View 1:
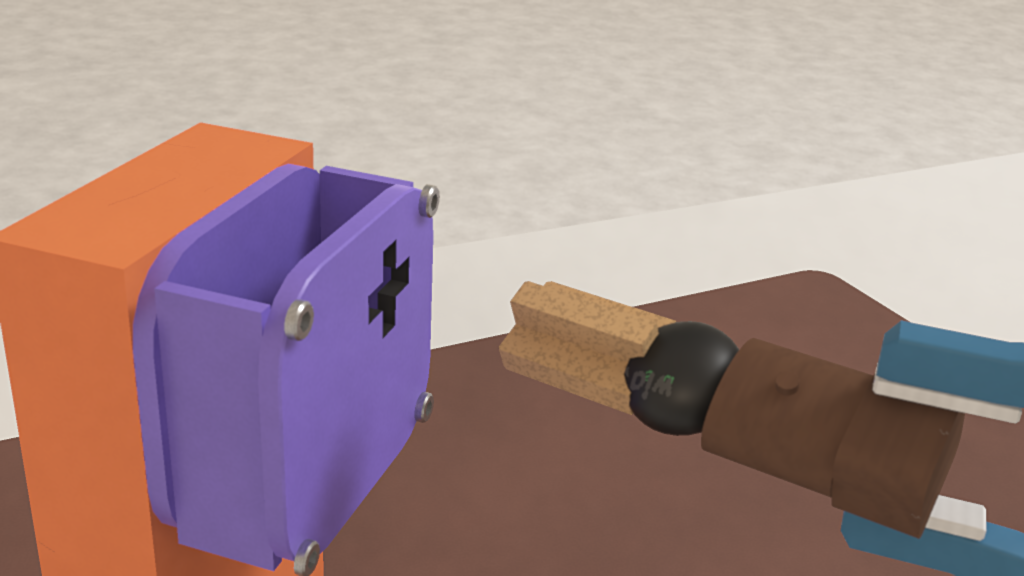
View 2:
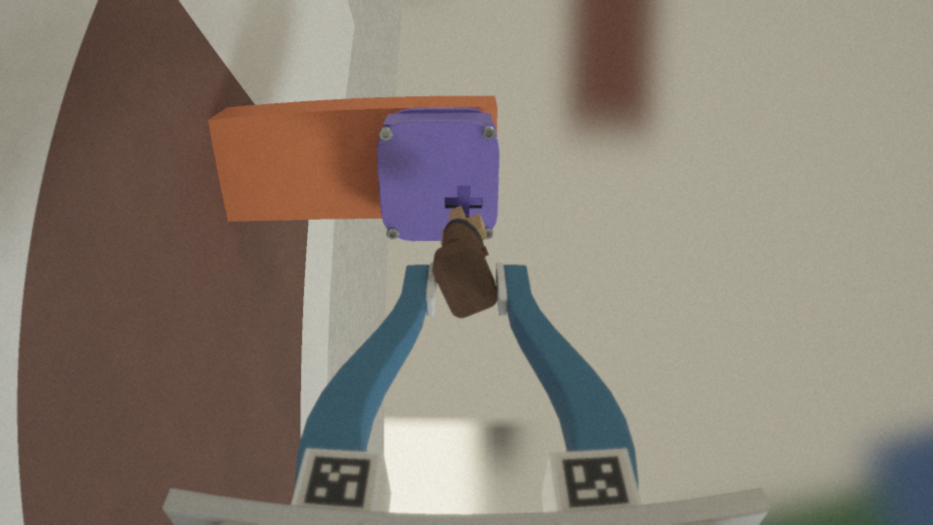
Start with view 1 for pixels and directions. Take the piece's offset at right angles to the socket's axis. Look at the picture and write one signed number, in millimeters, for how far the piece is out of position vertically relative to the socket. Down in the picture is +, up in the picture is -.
+0.8 mm

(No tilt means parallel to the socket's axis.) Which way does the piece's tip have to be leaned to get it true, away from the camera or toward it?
Toward

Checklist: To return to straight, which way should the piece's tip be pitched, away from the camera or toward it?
The tip should be pitched 12.1° toward the camera.

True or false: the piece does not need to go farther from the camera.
False

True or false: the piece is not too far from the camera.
True

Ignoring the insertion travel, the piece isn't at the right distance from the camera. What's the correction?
Move it farther from the camera.

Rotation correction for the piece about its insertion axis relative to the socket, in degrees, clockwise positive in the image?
+23.0

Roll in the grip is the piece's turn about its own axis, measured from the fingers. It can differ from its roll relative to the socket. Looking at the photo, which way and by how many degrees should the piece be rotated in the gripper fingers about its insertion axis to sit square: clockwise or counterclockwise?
clockwise, 23.1°

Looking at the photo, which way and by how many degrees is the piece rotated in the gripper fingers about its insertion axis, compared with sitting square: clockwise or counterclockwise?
counterclockwise, 23.1°

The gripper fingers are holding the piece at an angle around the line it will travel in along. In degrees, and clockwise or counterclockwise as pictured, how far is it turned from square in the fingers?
23.1 degrees, counterclockwise

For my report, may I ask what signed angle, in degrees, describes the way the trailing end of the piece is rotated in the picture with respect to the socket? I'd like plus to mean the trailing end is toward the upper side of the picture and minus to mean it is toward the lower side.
-5.9°
